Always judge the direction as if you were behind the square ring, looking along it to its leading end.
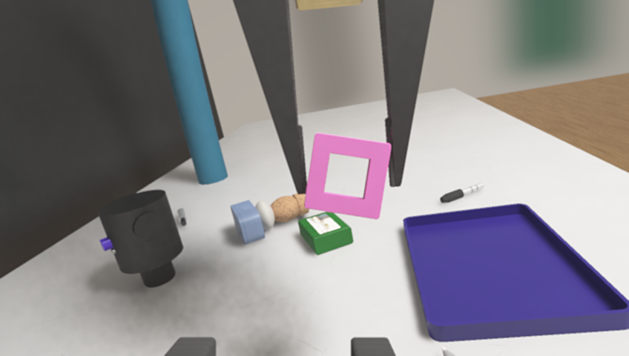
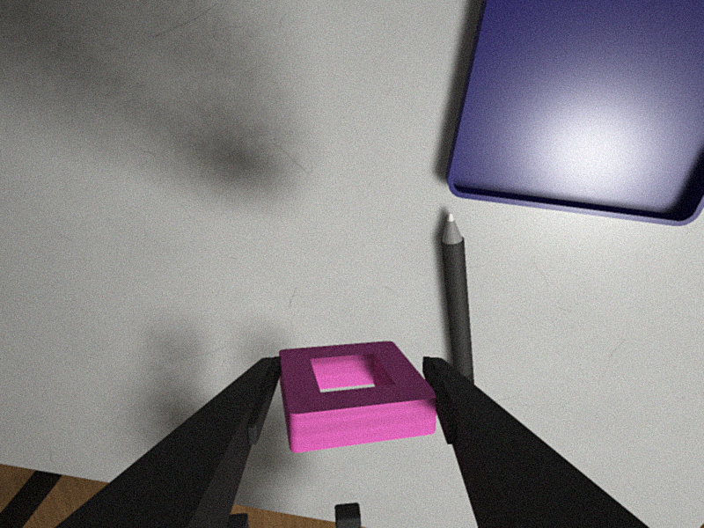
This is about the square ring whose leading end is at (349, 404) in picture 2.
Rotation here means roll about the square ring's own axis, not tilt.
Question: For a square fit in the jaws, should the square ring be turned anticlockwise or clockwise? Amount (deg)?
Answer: Clockwise, 13°
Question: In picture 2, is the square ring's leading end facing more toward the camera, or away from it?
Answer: Away
